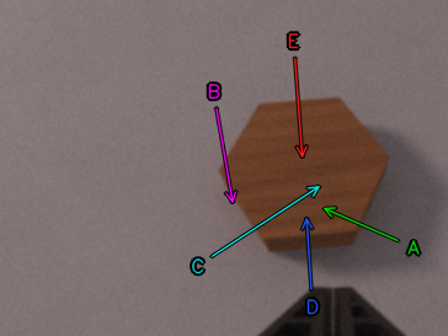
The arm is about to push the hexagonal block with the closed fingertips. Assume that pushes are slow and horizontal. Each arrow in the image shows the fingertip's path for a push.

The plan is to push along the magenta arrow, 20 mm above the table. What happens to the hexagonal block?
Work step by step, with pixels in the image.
The push goes from [216, 108] to [232, 201].
In the image, it goes mostly down.
The center of mass is at [305, 172]. Projected to the push's height, it's at [304, 166].
The push's line passes left of the center of mass.
Pushing down, left of the center of mass, turns it counterclockwise.
Answer: It slides, and turns counterclockwise by about 25° (seen from above).
